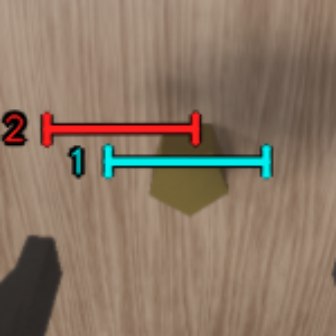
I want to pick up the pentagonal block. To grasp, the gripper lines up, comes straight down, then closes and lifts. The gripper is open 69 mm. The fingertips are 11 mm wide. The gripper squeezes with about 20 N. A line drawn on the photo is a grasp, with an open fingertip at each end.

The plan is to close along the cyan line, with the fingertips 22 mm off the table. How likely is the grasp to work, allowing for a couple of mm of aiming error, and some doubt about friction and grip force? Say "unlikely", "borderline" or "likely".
likely
